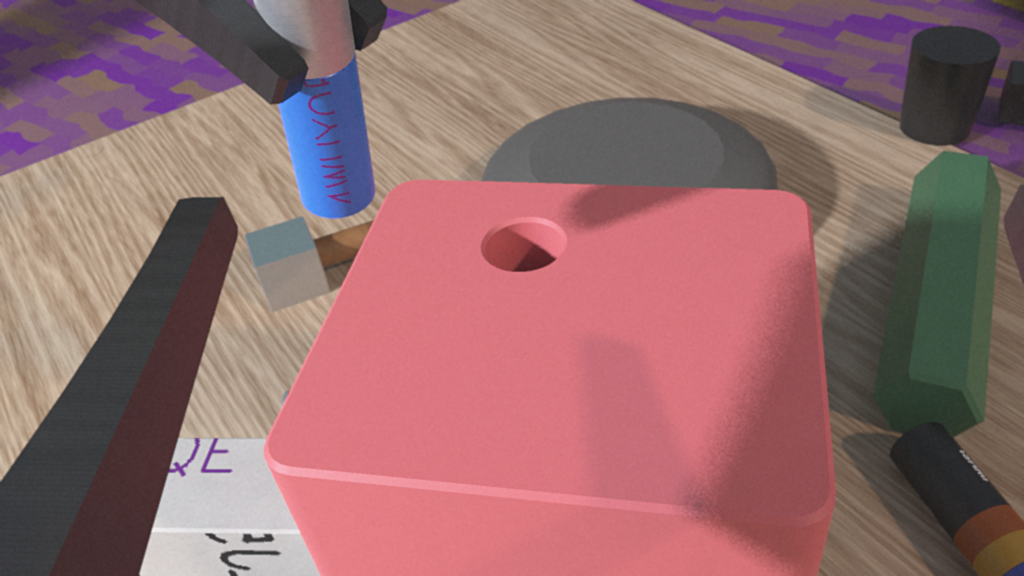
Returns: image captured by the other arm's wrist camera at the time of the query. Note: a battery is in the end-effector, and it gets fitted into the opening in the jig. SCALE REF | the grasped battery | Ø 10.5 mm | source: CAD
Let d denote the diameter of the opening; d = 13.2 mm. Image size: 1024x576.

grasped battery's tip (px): (338, 194)
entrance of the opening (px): (523, 243)
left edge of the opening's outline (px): (485, 251)
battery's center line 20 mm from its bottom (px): (316, 78)
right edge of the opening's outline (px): (562, 235)
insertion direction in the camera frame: [0.09, 0.74, 0.67]
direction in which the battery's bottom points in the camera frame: [-0.02, 0.64, 0.77]
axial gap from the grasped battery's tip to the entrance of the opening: 22 mm
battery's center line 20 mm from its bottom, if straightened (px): (301, 67)
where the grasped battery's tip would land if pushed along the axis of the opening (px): (370, 304)

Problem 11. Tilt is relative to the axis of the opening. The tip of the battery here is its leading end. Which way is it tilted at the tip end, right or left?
left

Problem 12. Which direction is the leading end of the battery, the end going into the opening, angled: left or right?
left

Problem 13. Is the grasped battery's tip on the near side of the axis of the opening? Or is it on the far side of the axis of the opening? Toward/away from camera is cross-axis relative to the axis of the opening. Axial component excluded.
near side

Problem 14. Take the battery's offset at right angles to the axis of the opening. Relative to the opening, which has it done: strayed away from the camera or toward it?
toward

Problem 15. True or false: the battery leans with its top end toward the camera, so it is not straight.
True

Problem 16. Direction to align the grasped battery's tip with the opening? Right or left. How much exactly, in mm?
26 mm right

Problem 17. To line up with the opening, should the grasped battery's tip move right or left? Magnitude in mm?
26 mm right
